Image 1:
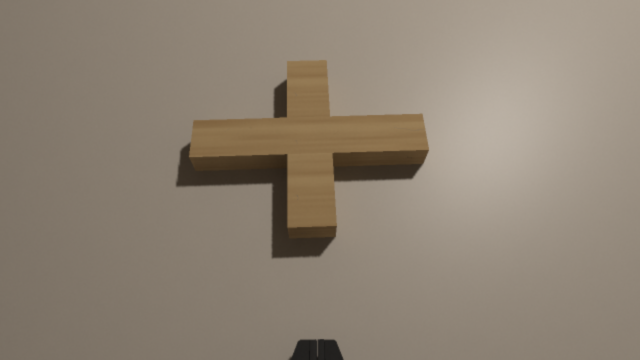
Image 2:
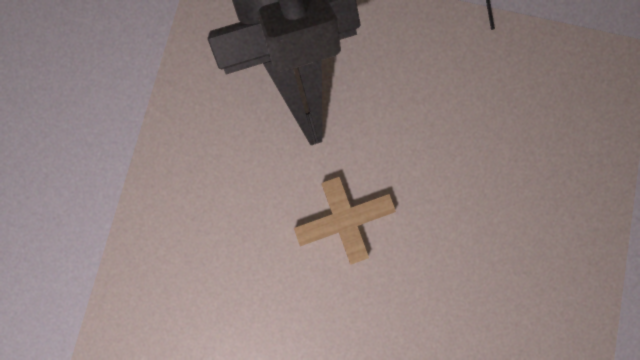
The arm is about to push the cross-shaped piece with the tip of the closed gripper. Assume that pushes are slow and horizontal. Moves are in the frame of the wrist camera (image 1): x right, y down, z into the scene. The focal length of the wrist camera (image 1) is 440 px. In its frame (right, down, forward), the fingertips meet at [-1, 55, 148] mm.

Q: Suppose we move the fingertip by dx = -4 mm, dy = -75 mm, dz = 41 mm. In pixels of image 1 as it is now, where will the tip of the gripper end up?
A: [307, 132]

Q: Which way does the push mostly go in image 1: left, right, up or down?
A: up

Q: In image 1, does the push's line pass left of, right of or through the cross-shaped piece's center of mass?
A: Through it

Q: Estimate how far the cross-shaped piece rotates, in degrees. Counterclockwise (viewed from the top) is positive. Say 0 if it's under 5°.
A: 0

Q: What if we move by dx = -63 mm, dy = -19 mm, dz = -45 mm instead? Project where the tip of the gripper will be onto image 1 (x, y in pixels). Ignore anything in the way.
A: [44, 334]
